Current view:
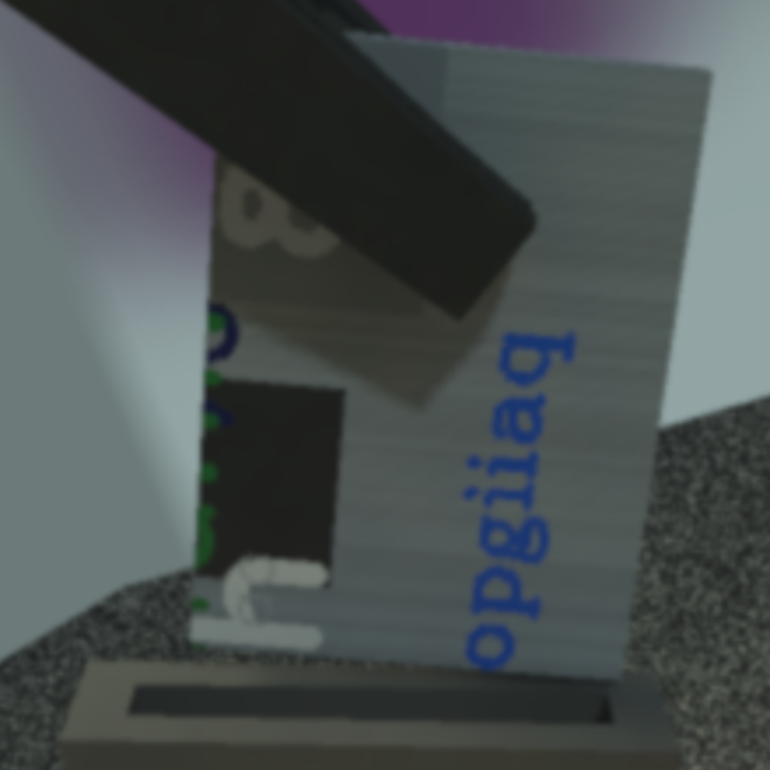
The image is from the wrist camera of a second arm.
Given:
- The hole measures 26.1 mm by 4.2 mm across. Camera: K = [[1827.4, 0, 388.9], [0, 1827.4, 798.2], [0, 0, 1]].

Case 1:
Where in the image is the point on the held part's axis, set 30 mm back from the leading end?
(463, 88)
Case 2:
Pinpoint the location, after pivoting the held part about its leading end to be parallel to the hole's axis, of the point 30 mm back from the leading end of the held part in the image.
(421, 88)
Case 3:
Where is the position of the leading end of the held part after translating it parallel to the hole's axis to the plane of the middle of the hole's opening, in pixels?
(405, 677)
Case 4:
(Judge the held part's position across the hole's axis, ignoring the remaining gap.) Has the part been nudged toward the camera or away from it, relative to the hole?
Away from it
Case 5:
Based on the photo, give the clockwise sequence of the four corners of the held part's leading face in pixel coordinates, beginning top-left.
(192, 636), (615, 670), (620, 683), (189, 649)
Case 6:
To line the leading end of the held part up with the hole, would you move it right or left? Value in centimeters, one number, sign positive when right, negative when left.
-0.18
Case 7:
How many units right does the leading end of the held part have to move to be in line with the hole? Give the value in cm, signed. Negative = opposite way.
-0.18
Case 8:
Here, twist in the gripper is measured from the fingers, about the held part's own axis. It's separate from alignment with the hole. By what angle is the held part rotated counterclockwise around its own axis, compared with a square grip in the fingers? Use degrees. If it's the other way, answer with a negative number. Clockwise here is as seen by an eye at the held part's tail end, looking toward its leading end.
6
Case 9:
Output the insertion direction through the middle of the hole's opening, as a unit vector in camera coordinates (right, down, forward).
[-0.02, 0.89, 0.46]
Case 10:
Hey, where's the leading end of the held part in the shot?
(405, 660)
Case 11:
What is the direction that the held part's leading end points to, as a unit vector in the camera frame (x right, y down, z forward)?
[-0.09, 0.91, 0.41]
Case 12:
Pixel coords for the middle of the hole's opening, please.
(371, 704)
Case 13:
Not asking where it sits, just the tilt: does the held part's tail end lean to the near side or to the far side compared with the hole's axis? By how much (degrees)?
Far side, 3 degrees
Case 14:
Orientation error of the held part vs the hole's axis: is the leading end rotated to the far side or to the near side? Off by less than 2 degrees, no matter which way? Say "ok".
Near side
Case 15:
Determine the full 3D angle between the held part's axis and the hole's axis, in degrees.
5 degrees
